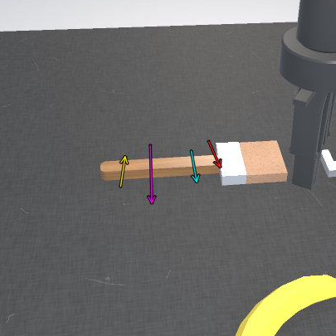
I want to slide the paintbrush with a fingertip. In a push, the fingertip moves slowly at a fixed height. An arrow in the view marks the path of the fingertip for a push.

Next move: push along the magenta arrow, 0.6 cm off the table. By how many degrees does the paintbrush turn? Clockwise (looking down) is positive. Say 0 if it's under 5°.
-37
